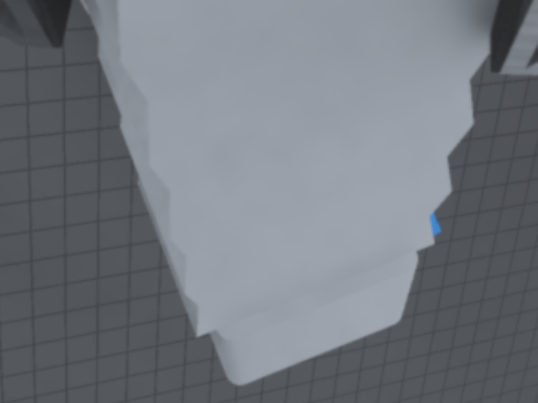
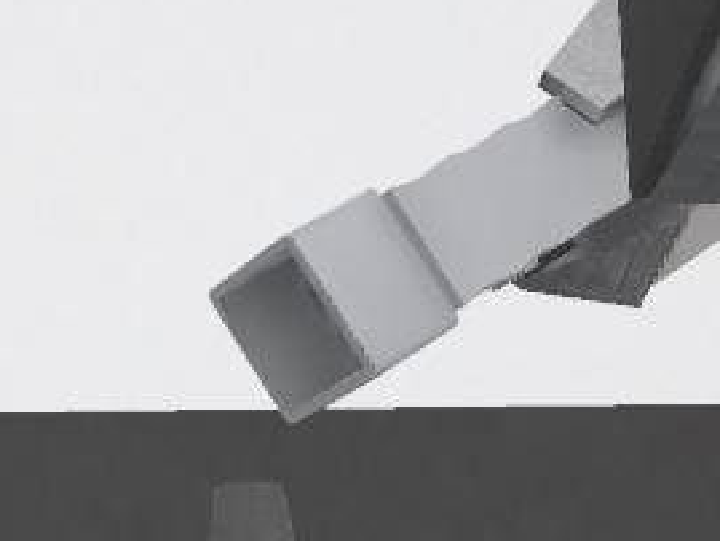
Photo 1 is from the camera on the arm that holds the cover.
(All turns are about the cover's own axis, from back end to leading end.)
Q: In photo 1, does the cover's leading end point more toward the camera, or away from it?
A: away
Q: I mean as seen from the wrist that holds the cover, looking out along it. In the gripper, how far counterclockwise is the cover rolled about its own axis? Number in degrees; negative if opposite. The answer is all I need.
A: 27
